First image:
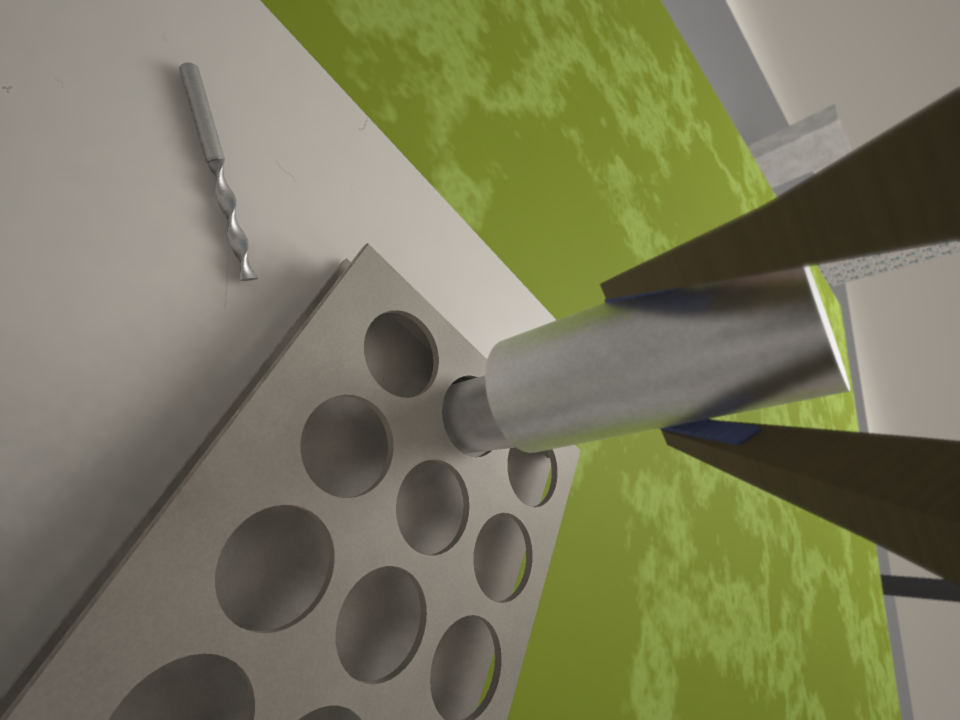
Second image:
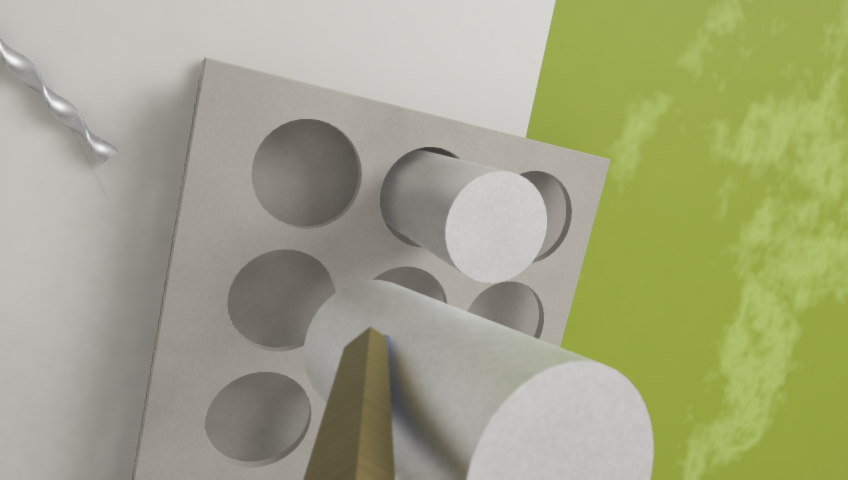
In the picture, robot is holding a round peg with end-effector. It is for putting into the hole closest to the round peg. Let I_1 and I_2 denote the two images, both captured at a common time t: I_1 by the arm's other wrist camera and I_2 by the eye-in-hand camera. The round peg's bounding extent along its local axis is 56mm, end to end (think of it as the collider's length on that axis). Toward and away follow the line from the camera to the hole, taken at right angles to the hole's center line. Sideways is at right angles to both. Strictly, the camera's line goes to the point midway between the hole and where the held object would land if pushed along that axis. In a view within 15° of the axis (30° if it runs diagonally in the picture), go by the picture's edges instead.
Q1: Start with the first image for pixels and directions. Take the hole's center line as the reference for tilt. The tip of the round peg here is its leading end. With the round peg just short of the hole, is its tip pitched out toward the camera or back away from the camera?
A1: Out toward the camera
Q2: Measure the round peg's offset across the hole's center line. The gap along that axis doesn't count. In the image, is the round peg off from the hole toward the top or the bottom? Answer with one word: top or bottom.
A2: top
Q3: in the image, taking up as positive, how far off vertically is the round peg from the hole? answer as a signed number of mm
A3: +4 mm
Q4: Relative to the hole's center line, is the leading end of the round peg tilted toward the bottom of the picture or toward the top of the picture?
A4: down
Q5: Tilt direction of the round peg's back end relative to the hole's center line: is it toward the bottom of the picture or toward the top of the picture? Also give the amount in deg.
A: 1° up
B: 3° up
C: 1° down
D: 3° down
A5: B
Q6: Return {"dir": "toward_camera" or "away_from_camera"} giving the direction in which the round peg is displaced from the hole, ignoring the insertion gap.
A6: {"dir": "away_from_camera"}
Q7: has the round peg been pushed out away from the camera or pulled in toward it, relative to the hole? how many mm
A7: pushed out away from the camera, 11 mm
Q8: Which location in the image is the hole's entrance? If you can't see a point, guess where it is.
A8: (350, 445)
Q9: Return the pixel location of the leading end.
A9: (522, 394)
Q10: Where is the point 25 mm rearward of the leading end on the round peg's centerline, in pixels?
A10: (629, 364)
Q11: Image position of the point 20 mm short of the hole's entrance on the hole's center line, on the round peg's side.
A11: (388, 438)
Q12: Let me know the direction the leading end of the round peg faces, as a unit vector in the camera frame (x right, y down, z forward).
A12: [-0.76, 0.27, 0.59]
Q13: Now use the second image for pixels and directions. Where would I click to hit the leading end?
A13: (369, 346)
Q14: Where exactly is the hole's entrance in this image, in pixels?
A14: (283, 301)
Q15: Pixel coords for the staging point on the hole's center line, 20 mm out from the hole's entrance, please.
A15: (296, 327)
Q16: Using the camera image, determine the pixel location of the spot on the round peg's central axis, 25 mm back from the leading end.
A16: (431, 387)
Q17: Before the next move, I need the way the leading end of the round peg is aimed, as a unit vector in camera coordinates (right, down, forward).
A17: [-0.45, -0.09, 0.89]
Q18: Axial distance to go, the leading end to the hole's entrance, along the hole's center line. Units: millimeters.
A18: 57 mm
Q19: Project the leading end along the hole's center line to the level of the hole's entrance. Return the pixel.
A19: (310, 267)
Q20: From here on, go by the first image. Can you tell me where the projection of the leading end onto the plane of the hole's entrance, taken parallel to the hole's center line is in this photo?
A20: (381, 425)
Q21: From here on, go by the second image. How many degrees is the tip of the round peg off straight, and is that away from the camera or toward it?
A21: 4°, away from the camera
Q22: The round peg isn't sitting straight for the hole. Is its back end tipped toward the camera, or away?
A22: Toward
